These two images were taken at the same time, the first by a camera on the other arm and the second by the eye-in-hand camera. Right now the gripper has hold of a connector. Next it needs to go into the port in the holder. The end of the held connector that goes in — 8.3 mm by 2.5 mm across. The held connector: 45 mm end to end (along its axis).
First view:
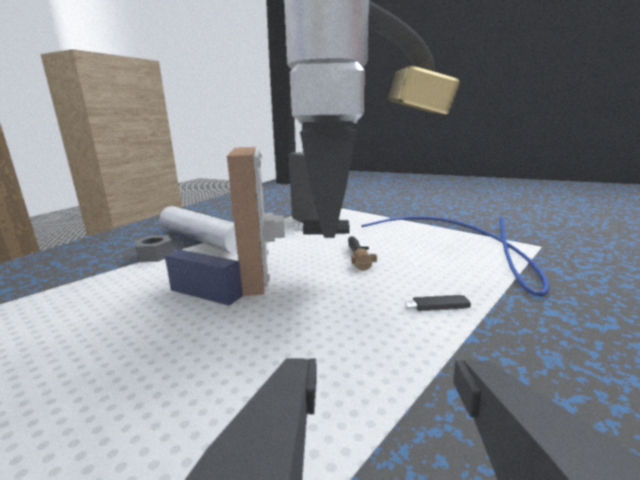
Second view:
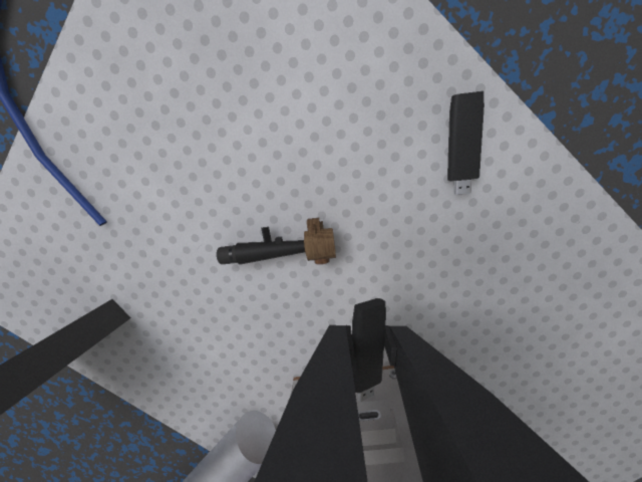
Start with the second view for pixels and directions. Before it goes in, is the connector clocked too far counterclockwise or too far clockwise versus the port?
counterclockwise
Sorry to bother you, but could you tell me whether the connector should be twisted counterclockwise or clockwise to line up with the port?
Clockwise
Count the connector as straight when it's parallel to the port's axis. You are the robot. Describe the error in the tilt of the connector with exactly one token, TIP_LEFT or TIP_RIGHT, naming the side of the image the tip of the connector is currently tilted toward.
TIP_LEFT
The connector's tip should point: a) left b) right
b
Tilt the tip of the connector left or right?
Right
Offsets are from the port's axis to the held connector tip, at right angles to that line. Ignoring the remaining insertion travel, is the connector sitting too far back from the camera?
Yes.
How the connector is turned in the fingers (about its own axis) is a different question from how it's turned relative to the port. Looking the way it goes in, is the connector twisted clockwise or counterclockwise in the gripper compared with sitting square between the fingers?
It's twisted counterclockwise in the gripper.
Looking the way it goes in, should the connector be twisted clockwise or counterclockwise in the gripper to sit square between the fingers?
It should be twisted clockwise in the gripper.
